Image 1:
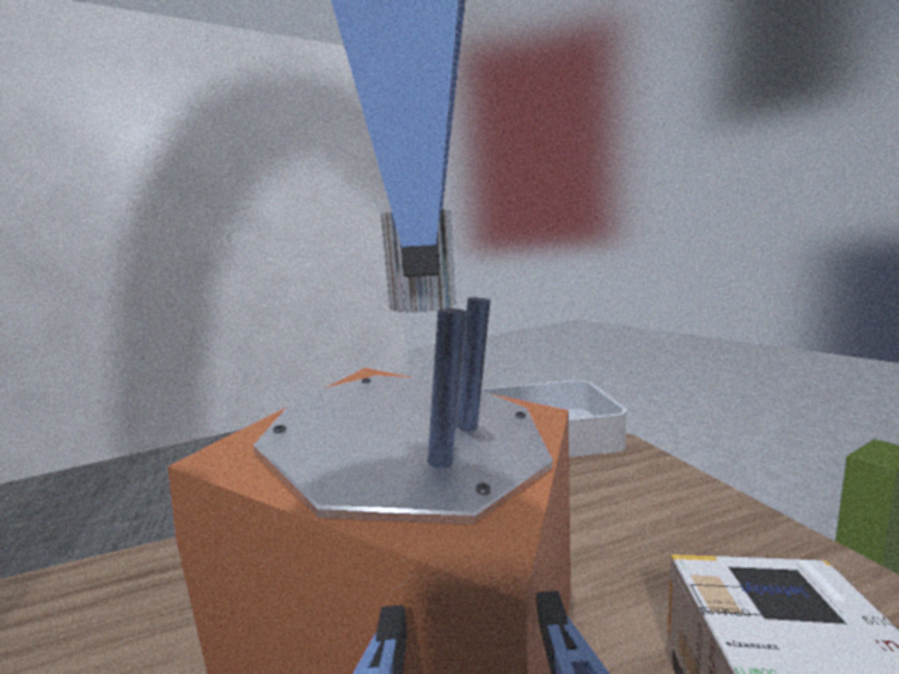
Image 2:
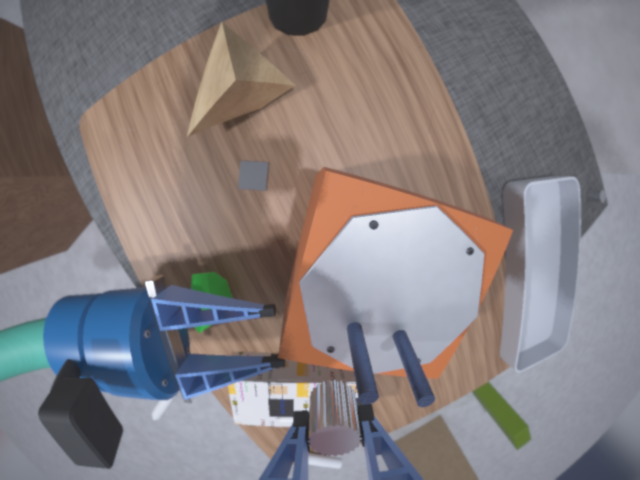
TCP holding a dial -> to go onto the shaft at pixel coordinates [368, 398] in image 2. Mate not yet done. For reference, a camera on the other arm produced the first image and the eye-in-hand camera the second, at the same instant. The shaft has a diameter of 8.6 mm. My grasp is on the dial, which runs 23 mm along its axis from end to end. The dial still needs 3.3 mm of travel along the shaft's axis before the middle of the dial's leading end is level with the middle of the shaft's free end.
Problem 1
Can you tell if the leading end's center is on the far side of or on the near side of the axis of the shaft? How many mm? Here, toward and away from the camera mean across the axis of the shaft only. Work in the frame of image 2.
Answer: 8.4 mm to the near side

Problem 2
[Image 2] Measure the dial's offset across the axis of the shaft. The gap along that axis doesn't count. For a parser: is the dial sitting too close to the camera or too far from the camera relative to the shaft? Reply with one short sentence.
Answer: It is too close to the camera.

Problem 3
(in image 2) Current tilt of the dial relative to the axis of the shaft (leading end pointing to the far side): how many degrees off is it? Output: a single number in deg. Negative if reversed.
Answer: 8

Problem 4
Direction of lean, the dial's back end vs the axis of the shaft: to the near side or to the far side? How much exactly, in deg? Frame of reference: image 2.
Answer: 8 degrees to the near side
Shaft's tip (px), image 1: (451, 310)
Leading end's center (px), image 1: (423, 306)
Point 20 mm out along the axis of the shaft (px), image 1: (457, 240)
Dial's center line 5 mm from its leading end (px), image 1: (421, 286)
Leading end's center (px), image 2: (332, 396)
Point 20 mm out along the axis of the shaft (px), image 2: (376, 437)
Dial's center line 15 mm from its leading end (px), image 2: (333, 424)
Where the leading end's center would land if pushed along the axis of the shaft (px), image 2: (331, 390)
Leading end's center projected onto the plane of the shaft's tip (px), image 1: (422, 318)
